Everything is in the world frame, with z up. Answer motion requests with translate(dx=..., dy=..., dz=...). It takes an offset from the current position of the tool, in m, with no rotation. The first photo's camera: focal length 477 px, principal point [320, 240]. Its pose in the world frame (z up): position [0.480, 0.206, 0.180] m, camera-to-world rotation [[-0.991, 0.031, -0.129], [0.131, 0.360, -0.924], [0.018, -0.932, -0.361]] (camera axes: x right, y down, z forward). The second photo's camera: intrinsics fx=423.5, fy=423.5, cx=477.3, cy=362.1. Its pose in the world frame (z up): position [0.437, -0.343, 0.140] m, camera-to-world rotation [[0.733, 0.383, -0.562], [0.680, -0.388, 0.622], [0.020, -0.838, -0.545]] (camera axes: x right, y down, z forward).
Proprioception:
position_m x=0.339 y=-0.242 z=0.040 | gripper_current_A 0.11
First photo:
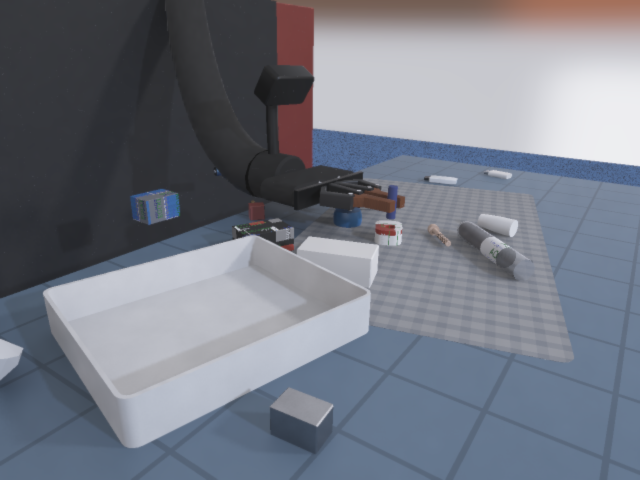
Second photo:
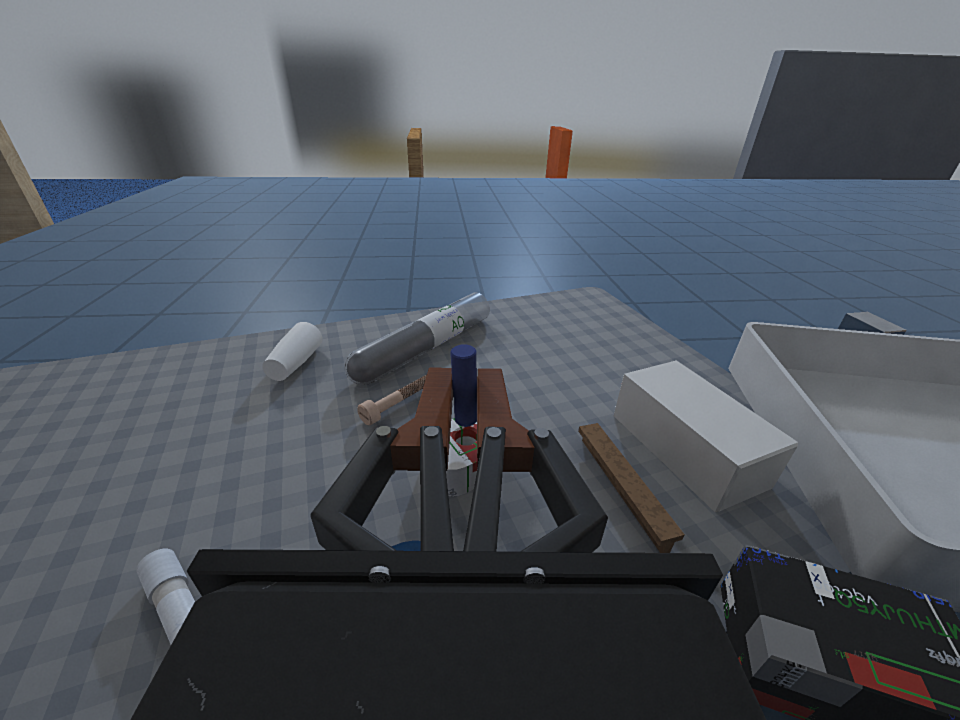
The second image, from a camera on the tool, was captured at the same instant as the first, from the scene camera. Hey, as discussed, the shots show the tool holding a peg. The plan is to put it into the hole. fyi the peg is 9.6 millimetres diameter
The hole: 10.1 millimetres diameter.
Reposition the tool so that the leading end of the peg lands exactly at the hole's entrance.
translate(dx=0.000, dy=0.000, dz=-0.009)

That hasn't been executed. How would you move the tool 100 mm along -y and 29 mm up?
translate(dx=0.000, dy=-0.100, dz=0.029)
